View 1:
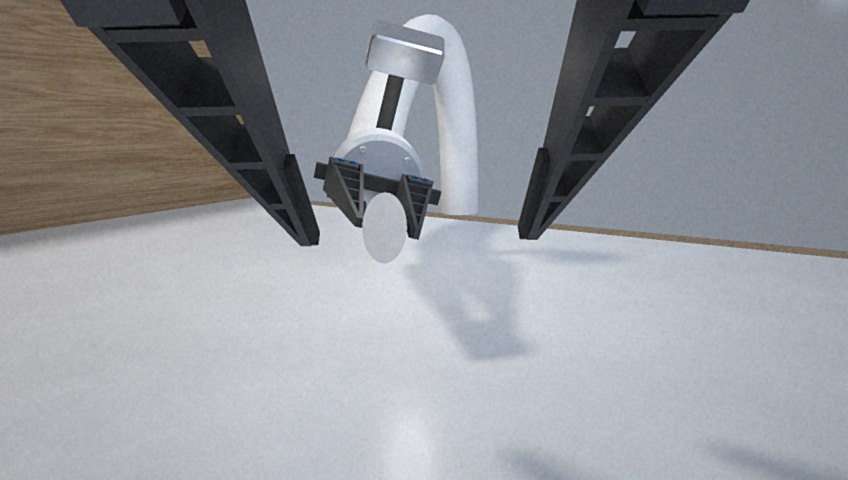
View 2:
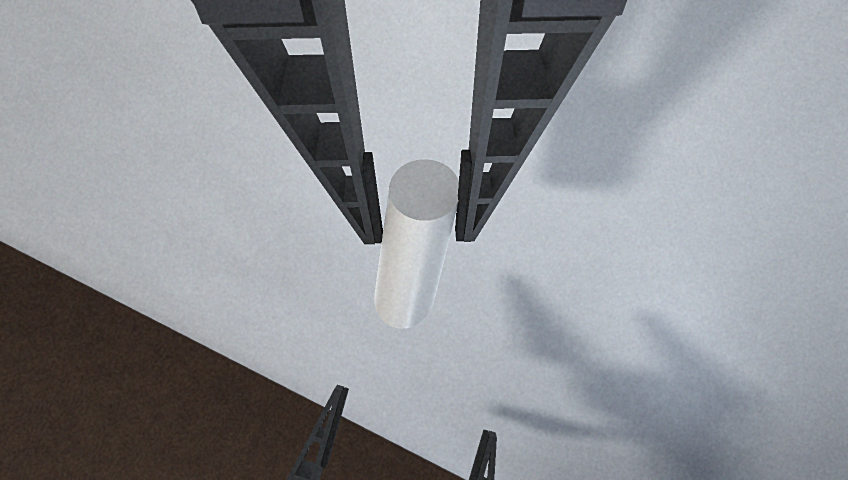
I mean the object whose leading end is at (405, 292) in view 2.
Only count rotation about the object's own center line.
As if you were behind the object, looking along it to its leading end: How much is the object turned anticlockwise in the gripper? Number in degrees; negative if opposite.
-11

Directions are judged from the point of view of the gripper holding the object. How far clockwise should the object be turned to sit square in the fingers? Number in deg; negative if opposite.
-11

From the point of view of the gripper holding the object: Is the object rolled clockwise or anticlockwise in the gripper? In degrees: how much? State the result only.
11° clockwise
